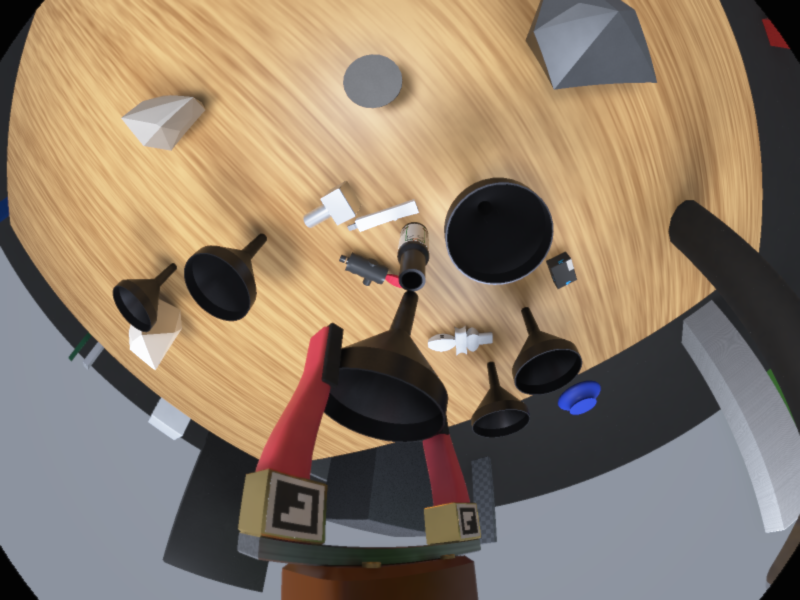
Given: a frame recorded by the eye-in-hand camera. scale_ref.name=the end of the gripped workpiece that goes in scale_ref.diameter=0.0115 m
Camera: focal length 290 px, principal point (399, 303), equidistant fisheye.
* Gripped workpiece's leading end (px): (410, 296)
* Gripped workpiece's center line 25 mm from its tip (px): (401, 325)
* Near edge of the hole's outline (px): (412, 271)
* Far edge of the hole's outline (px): (411, 289)
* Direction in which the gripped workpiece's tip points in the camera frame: [0.21, -0.62, 0.76]
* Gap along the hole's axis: 5.9 mm
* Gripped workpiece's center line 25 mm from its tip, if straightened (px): (409, 325)
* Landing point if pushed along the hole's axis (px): (411, 291)
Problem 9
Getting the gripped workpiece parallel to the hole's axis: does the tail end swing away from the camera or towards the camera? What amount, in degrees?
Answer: 1° towards
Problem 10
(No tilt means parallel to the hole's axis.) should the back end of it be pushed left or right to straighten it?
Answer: right
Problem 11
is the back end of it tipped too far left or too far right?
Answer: left
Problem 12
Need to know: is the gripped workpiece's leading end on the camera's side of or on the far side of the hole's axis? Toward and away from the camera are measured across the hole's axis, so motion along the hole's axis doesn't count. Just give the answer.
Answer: Far side
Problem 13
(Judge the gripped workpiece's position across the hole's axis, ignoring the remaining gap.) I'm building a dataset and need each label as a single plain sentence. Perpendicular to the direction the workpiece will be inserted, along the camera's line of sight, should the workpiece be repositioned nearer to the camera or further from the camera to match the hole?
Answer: It should be repositioned nearer to the camera.
